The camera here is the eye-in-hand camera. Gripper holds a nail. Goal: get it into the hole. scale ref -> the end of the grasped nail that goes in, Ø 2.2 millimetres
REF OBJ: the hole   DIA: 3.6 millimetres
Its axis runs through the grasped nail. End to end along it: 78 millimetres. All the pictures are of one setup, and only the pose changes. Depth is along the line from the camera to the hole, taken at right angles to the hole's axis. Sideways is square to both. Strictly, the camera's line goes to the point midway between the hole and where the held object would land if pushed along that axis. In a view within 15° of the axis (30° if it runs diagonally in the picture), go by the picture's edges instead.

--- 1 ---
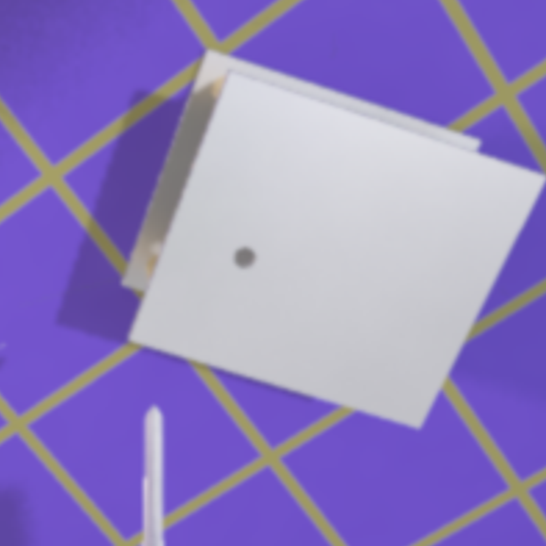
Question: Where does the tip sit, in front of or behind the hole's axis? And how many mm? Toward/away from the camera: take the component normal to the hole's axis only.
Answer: 8 mm behind

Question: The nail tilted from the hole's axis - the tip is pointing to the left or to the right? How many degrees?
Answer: 4.3° right

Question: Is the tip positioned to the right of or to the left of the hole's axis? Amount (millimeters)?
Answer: 20 mm left
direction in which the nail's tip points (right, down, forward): [0.09, -0.36, 0.93]
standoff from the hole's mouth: 25 mm

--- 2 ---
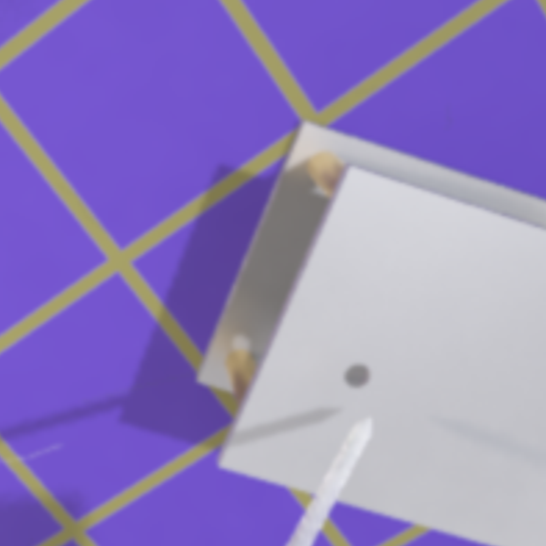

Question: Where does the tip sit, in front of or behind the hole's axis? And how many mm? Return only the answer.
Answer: 3 mm behind

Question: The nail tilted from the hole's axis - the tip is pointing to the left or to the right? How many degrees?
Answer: 24.9° right
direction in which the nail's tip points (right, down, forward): [0.49, -0.34, 0.80]
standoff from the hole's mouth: 5 mm

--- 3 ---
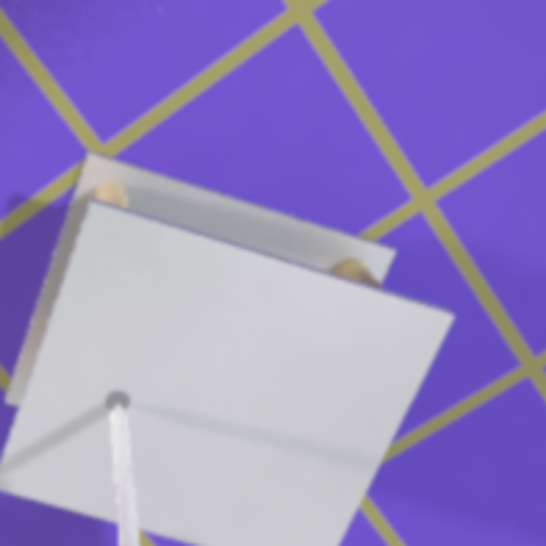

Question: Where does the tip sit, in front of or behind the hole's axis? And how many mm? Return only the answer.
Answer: 0 mm

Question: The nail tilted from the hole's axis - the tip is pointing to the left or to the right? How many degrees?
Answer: 0.0°

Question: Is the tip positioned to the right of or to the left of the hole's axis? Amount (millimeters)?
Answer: 0 mm
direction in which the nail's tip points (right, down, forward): [0.01, -0.36, 0.93]
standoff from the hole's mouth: 1 mm

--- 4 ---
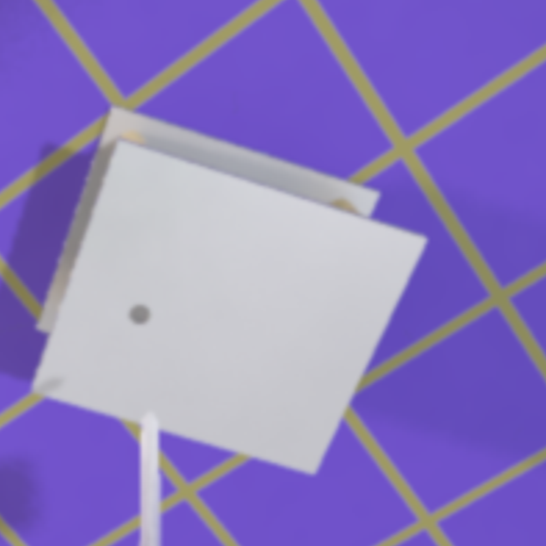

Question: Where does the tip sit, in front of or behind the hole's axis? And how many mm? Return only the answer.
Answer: 3 mm behind

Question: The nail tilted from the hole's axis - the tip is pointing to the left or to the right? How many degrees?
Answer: 3.7° right

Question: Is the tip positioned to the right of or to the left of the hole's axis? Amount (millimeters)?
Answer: 1 mm left
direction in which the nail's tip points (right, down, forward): [0.08, -0.34, 0.94]
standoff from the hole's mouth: 28 mm

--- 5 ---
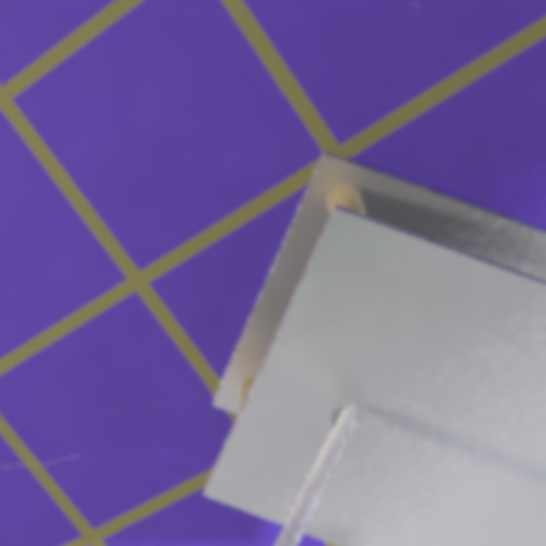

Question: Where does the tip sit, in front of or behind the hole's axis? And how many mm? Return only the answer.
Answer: 2 mm in front

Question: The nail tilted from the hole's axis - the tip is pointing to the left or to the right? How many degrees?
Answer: 17.1° right

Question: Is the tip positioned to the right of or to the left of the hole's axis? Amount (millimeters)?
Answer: 2 mm right
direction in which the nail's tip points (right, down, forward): [0.46, -0.37, 0.80]
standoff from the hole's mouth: 0 mm

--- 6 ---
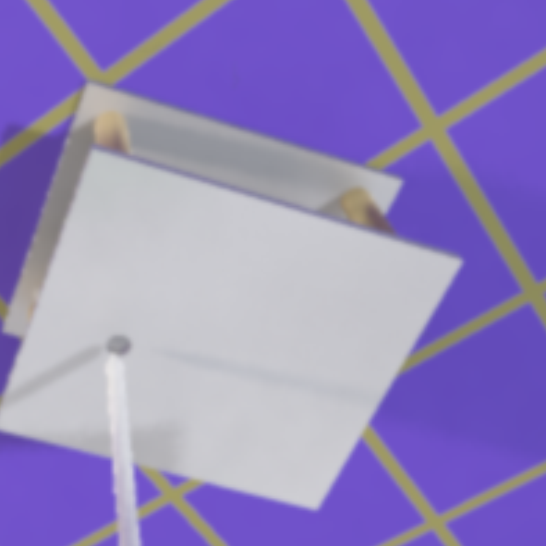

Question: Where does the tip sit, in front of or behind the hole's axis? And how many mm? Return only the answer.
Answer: 1 mm in front

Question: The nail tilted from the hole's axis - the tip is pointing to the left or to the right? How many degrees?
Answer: 0.0°

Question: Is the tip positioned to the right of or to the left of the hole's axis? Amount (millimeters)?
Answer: 1 mm left
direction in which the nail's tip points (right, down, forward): [0.00, -0.49, 0.87]
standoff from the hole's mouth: 3 mm

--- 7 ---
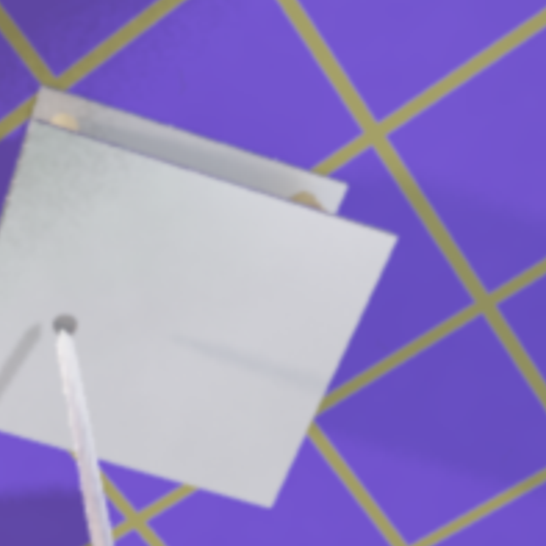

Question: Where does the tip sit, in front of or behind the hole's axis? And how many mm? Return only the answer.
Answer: 3 mm in front

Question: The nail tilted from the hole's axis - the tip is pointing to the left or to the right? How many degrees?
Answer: 7.3° left

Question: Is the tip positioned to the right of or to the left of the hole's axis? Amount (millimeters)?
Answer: 0 mm
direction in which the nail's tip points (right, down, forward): [-0.11, -0.55, 0.83]
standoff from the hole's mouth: 8 mm
